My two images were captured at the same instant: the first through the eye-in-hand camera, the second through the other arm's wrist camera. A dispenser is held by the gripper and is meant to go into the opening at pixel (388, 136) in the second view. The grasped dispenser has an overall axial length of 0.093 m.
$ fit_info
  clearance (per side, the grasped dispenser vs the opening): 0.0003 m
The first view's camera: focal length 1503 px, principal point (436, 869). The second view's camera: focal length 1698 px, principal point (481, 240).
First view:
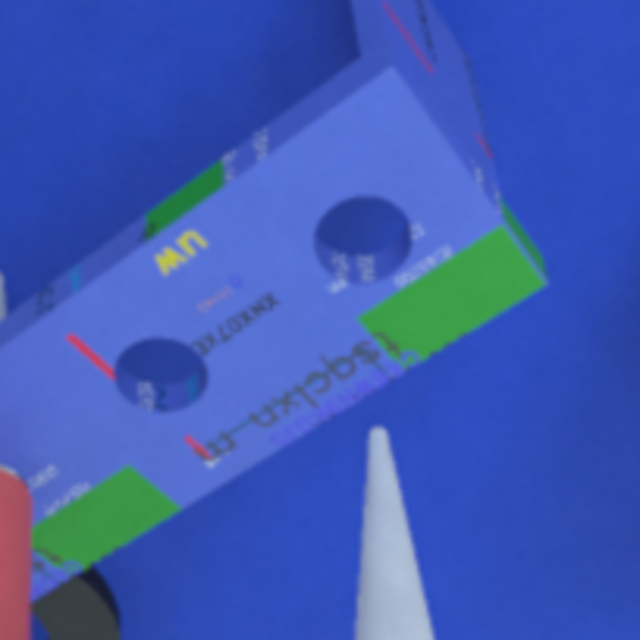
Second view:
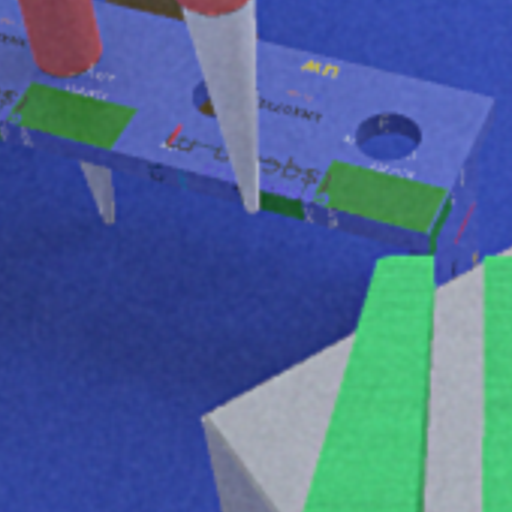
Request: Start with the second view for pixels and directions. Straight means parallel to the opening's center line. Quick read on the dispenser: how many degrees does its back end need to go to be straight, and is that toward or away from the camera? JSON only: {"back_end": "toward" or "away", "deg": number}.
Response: {"back_end": "toward", "deg": 3}
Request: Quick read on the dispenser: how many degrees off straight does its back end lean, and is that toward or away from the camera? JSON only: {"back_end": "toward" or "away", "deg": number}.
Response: {"back_end": "away", "deg": 3}
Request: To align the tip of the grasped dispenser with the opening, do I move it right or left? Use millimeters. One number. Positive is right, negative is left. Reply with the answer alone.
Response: +23.1
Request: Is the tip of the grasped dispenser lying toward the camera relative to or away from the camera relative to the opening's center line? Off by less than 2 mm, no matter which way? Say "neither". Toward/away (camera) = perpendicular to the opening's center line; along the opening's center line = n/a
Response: toward
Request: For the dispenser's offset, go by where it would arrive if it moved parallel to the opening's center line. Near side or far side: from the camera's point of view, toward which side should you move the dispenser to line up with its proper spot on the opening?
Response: Far side
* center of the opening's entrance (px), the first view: (363, 241)
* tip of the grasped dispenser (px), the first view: (378, 434)
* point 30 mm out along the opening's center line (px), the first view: (392, 427)
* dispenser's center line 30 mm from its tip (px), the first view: (392, 612)
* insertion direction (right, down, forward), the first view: [-0.12, -0.85, 0.52]
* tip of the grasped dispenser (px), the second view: (252, 207)
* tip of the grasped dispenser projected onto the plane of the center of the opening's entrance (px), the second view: (253, 212)
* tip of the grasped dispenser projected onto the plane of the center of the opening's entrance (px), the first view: (377, 427)
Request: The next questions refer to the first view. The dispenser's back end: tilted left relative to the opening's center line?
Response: yes
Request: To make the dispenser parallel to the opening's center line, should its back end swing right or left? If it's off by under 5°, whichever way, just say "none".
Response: none
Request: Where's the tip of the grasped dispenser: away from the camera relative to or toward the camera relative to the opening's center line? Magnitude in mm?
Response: away, 27.0 mm
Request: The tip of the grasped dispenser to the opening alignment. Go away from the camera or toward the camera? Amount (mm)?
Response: toward, 27.0 mm
